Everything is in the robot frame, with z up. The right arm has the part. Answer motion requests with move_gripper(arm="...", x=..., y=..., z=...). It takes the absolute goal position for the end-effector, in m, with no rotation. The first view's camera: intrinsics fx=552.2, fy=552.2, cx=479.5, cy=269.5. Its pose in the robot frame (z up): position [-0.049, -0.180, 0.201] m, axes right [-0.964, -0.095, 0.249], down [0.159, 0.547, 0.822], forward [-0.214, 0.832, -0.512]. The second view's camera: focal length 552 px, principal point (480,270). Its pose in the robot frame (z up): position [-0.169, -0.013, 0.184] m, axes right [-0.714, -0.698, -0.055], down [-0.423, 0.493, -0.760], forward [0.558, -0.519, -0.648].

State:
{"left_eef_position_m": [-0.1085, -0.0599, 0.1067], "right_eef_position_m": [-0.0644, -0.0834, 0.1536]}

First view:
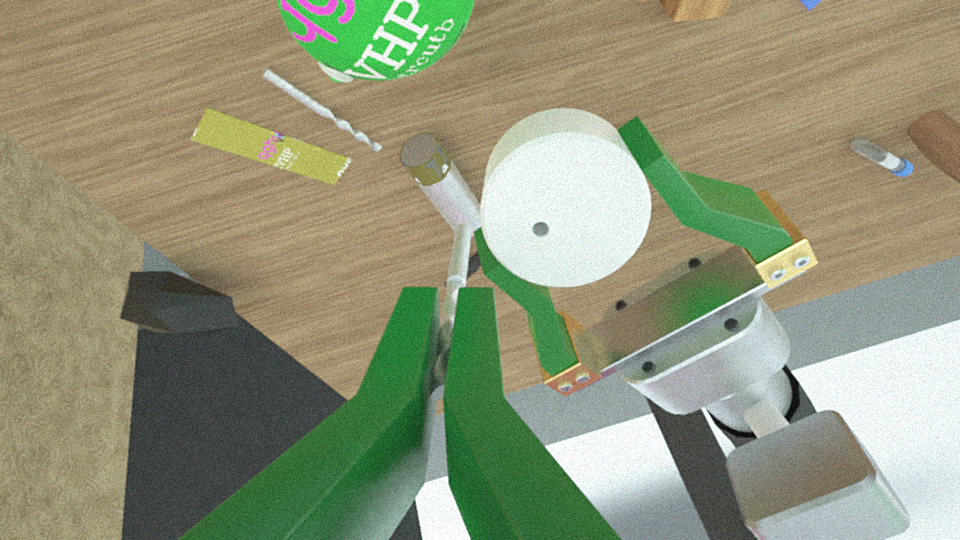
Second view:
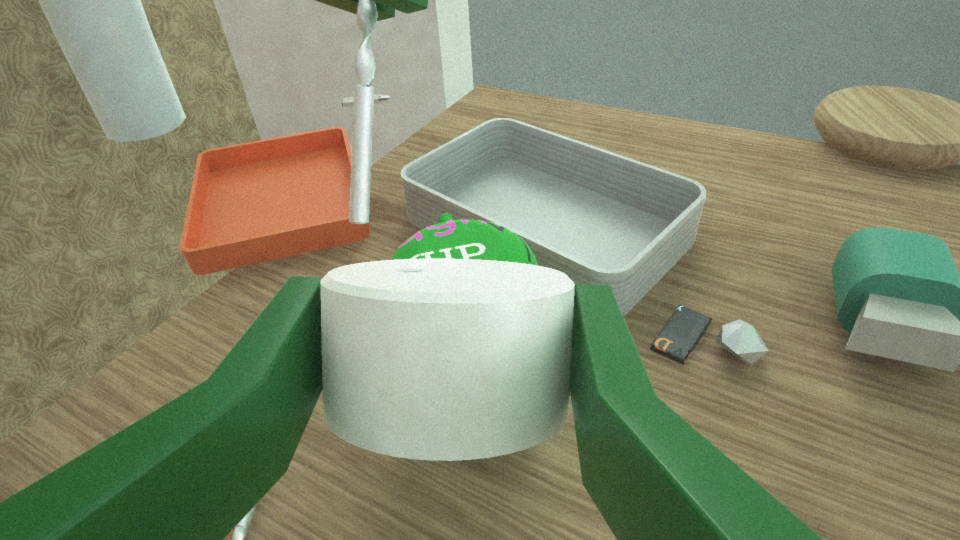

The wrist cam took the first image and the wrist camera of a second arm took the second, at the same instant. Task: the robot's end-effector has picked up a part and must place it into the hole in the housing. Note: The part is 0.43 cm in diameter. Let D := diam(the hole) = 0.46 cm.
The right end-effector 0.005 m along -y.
move_gripper(arm="right", x=-0.0644, y=-0.0884, z=0.1536)
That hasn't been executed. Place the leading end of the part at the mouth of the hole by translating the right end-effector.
move_gripper(arm="right", x=-0.0866, y=-0.0798, z=0.1548)
